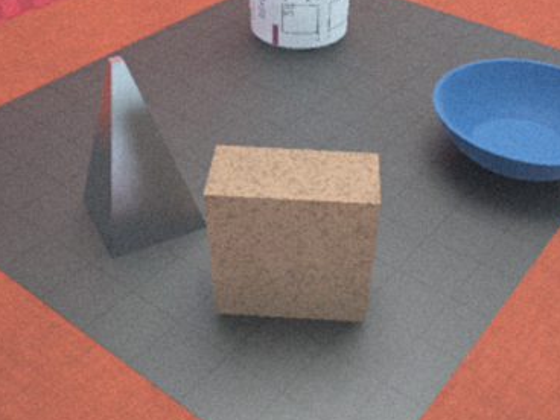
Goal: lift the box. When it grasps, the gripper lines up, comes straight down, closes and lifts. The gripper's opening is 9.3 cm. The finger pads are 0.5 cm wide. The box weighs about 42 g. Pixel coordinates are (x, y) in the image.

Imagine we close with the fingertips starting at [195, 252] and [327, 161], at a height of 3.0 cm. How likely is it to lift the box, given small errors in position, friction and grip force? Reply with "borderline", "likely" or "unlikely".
unlikely
